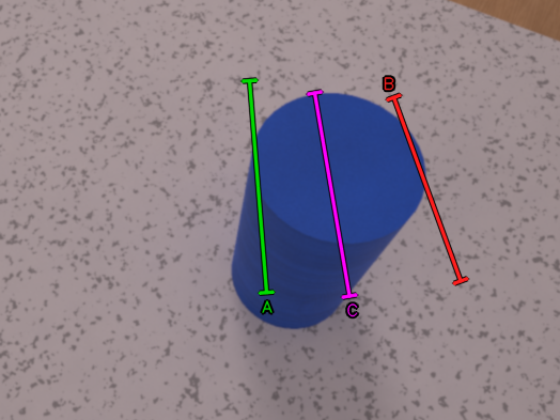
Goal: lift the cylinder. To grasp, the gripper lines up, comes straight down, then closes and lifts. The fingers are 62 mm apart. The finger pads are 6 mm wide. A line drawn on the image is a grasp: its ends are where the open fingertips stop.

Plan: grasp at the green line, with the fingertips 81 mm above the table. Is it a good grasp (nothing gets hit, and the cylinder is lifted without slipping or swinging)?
No
